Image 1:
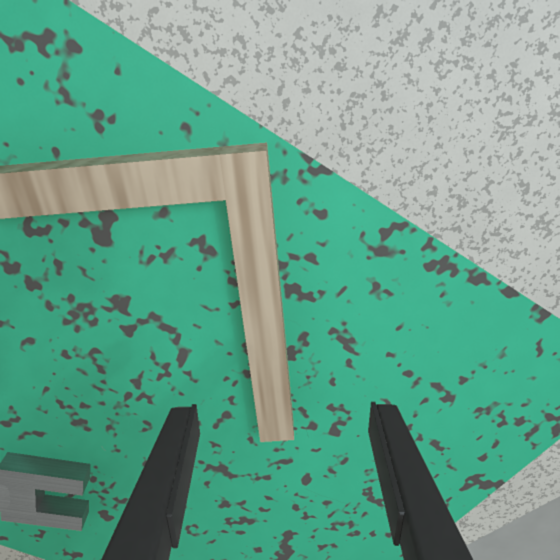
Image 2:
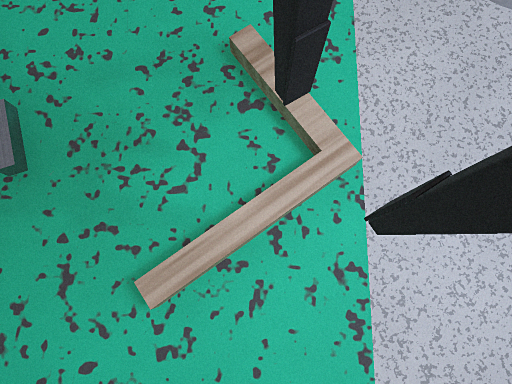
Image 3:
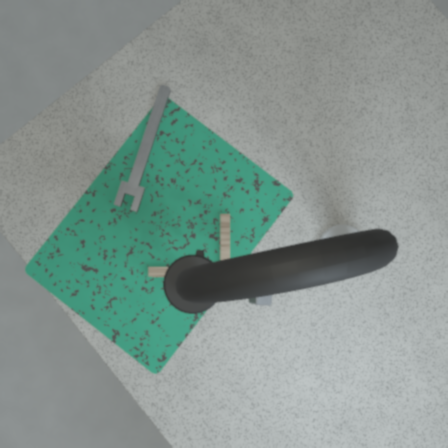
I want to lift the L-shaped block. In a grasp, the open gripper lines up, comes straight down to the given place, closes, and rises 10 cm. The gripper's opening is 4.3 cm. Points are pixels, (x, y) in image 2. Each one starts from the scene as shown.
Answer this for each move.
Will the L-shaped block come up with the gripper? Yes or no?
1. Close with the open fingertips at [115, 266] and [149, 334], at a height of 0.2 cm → No
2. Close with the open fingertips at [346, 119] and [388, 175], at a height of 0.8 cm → No
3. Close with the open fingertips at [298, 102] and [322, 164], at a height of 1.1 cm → No
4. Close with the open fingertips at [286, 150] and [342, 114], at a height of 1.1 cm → Yes
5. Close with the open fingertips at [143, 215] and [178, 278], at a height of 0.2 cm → No
